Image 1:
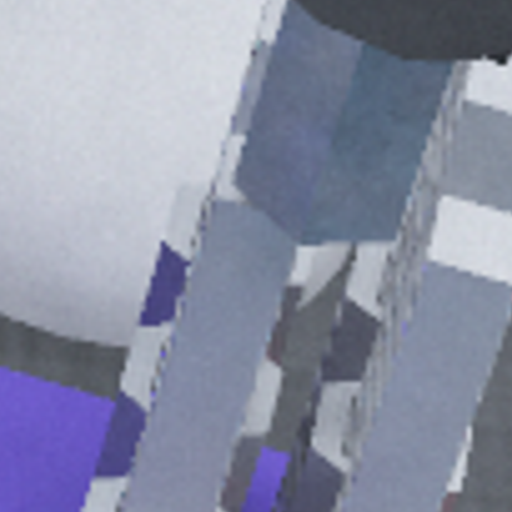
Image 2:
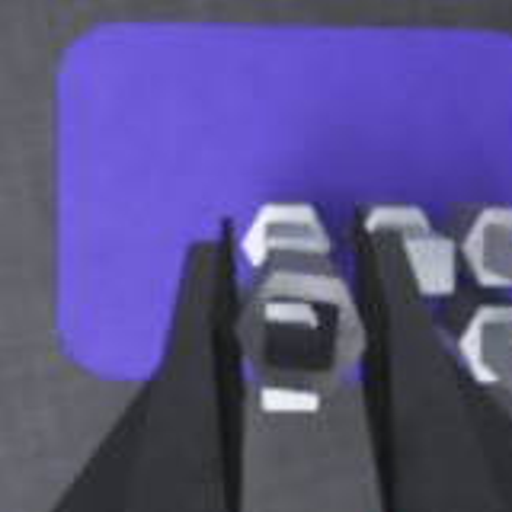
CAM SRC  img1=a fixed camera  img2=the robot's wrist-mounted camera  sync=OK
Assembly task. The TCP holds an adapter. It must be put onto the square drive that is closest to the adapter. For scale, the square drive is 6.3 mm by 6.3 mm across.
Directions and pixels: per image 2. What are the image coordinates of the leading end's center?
(292, 295)
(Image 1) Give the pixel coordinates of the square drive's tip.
(269, 177)
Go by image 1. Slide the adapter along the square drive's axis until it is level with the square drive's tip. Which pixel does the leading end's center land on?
(322, 193)
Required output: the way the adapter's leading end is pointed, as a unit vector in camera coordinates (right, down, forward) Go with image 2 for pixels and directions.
[-0.06, -0.08, 0.99]
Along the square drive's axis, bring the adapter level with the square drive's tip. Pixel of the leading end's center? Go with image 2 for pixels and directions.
(292, 294)
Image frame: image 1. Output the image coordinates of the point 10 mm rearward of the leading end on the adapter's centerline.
(359, 76)
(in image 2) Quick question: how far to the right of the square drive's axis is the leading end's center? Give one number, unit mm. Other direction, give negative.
-0.1
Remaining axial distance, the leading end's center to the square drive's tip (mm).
0.7 mm
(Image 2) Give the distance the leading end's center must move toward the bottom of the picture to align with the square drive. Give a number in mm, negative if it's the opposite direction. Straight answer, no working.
-3.6
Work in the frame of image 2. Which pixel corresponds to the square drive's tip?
(293, 264)
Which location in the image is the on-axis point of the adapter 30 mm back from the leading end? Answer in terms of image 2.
(299, 327)
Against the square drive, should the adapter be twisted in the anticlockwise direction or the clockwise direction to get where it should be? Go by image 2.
anticlockwise
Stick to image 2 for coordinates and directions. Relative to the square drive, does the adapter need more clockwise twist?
No.
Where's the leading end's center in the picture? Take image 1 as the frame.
(324, 185)
